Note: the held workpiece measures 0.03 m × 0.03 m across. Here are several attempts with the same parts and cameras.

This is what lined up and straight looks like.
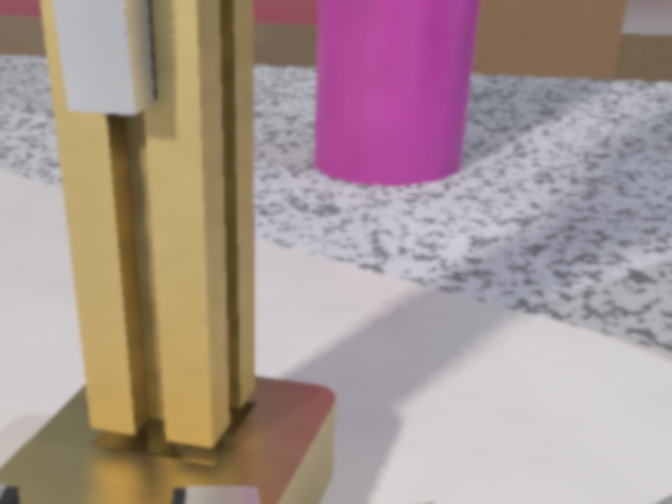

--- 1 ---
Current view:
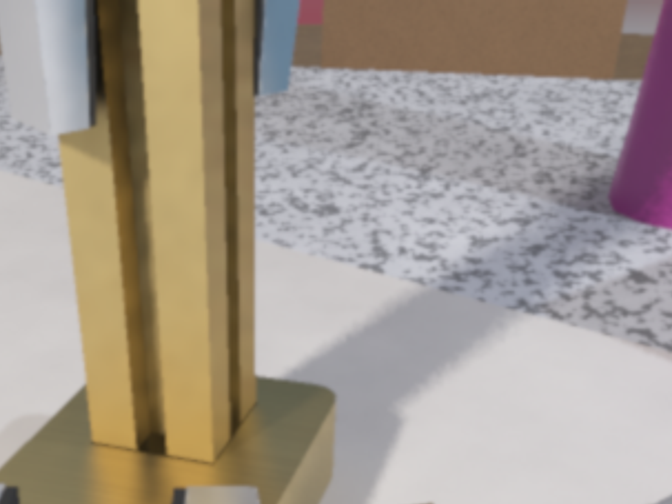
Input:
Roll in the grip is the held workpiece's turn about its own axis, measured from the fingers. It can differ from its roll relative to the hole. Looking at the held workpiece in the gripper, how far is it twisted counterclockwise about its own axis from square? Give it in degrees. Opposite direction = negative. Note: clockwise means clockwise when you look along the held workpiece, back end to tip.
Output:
28
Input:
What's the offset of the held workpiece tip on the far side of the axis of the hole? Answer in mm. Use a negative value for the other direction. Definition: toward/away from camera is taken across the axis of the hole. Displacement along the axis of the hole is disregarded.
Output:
0.1

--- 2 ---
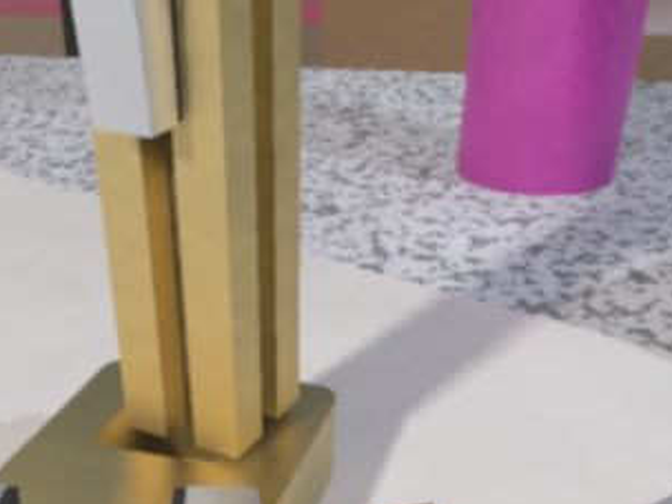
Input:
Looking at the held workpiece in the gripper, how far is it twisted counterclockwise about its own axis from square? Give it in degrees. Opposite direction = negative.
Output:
1
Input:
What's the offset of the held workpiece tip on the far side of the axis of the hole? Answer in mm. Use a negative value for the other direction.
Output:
1.2

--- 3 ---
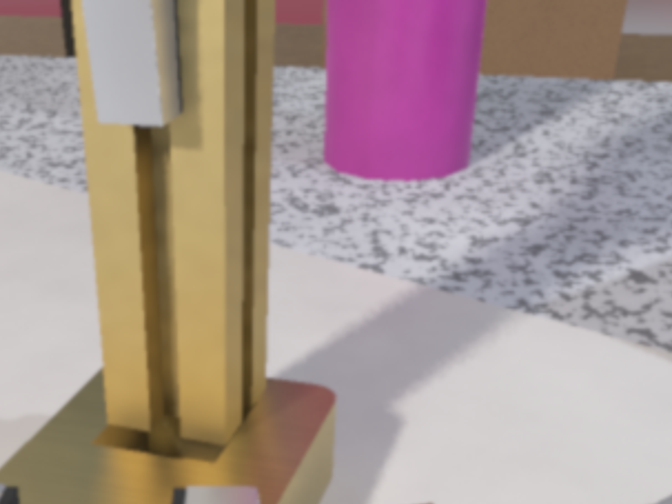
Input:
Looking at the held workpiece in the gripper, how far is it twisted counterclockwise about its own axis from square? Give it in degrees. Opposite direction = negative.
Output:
0
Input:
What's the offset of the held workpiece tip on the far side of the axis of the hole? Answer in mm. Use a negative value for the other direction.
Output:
7.6

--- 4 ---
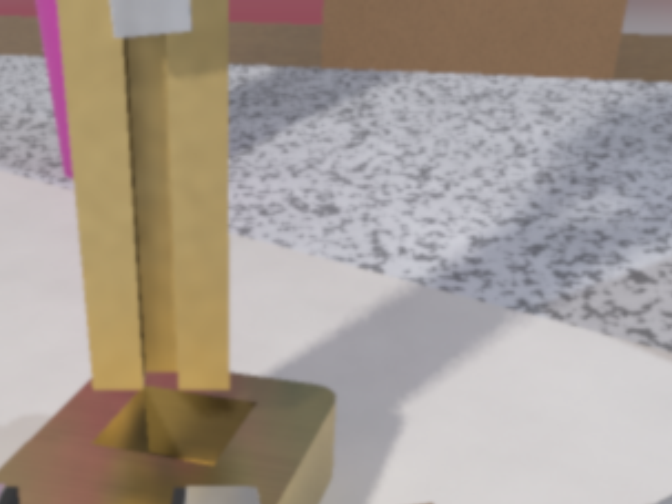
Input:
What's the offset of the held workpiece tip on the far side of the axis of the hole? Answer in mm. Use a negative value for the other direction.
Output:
1.7

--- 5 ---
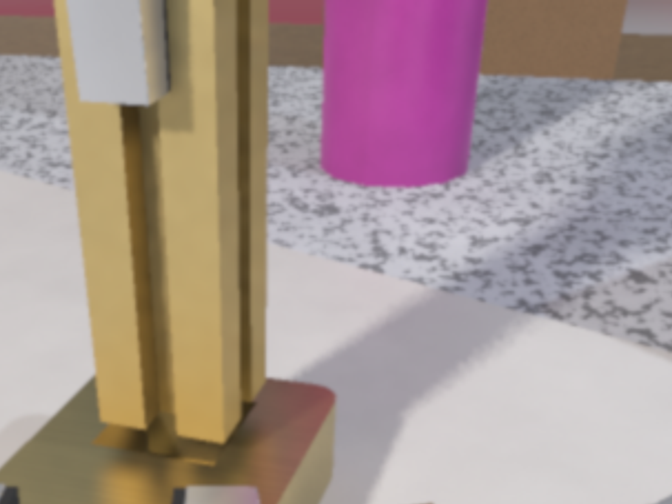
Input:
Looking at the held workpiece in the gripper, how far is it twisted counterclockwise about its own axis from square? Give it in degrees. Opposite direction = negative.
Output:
0
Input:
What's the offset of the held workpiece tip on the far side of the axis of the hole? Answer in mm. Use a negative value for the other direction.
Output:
-1.1

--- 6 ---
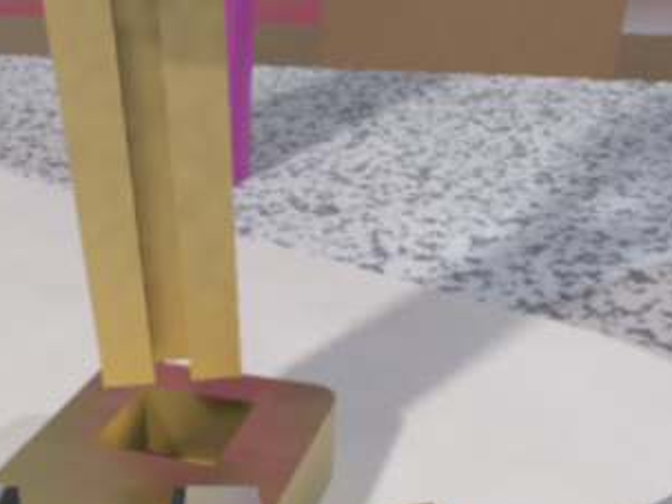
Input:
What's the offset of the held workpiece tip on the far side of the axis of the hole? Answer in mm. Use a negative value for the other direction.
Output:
0.1

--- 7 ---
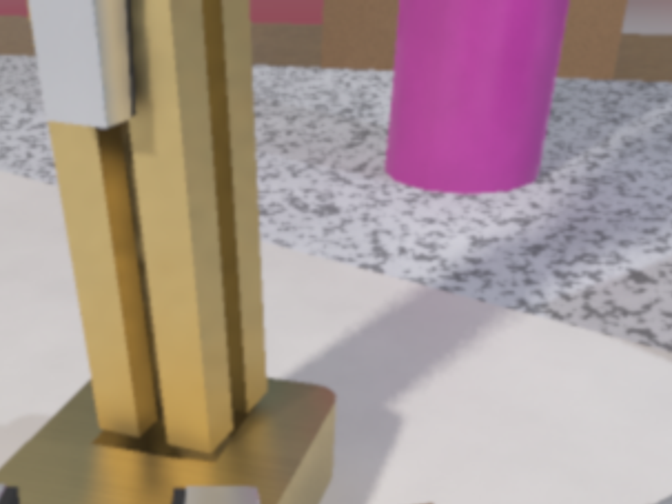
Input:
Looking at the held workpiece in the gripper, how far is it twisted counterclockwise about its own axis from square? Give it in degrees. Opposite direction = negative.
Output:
0
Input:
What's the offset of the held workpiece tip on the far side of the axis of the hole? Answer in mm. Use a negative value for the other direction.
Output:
3.4
